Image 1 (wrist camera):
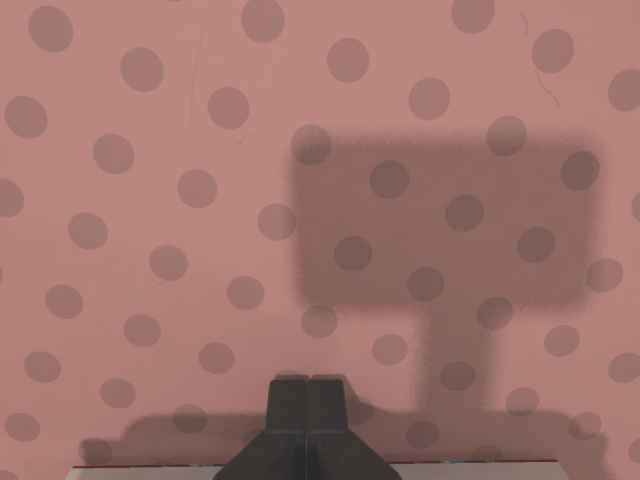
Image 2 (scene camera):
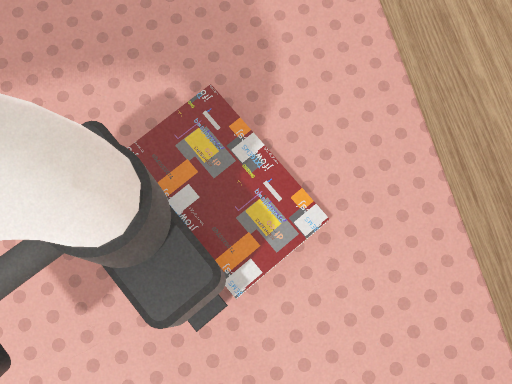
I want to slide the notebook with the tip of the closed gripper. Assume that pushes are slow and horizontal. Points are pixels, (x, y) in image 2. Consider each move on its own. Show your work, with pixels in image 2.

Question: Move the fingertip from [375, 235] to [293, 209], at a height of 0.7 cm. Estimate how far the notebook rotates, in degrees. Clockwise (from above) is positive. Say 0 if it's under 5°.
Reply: Center of mass: [223, 188]
The line of the push goes through the center of mass.
That leaves almost no lever to turn it.
Answer: 0

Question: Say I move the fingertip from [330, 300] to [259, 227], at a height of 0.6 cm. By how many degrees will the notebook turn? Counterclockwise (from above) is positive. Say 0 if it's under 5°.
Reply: Center of mass: [223, 188]
Looking along the push, its line passes 0.1 cm left of the center of mass.
That leaves almost no lever to turn it.
Answer: 0
